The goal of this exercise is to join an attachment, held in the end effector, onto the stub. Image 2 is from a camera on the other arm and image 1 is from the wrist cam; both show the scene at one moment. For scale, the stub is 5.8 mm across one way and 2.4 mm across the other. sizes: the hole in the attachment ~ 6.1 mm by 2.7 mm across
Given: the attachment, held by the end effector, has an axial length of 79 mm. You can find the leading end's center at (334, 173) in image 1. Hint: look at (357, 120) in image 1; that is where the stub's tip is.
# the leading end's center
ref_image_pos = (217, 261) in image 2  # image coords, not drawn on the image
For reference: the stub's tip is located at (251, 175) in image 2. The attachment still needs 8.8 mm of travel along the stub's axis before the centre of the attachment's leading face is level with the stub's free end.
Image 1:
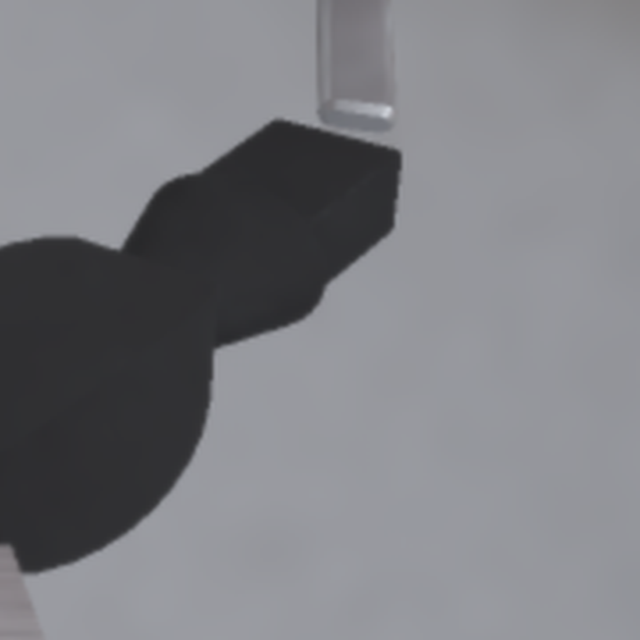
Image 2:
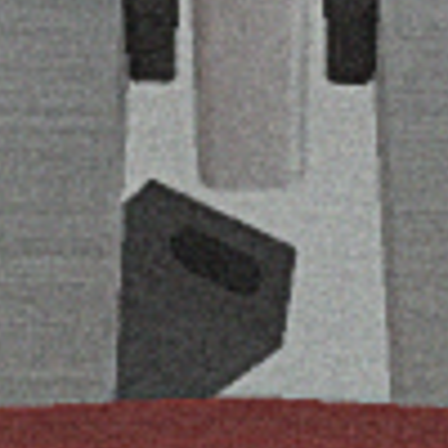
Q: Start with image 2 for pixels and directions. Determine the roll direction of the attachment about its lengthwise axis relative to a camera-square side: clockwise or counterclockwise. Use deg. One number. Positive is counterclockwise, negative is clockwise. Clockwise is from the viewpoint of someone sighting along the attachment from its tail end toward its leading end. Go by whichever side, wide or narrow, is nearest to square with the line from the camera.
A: -34.8
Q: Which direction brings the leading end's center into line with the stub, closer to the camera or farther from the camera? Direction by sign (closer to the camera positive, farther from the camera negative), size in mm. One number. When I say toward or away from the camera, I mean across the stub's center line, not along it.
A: -0.6
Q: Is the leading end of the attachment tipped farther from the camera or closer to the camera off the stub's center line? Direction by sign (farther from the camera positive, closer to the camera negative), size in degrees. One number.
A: +0.2
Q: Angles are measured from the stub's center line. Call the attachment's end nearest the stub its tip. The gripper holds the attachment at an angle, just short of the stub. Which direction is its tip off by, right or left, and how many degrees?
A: Right, 30.5 degrees
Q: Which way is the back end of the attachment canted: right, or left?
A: It's canted left.
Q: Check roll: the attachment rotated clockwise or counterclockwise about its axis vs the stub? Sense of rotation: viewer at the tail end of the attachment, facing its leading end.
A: counterclockwise
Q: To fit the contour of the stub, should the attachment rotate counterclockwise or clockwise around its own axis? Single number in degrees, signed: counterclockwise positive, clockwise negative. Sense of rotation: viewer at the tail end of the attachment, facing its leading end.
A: -10.3
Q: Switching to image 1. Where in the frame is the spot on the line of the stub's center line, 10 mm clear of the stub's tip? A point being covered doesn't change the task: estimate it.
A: (359, 194)
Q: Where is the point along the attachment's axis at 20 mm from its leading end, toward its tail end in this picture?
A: (179, 291)
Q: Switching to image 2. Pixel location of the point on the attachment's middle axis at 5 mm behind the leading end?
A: (173, 296)
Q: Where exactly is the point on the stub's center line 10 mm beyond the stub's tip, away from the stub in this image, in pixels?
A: (251, 260)
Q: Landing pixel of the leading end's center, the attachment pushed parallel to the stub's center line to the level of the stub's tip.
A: (215, 186)
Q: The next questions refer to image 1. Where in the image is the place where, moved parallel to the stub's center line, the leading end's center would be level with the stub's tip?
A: (333, 108)
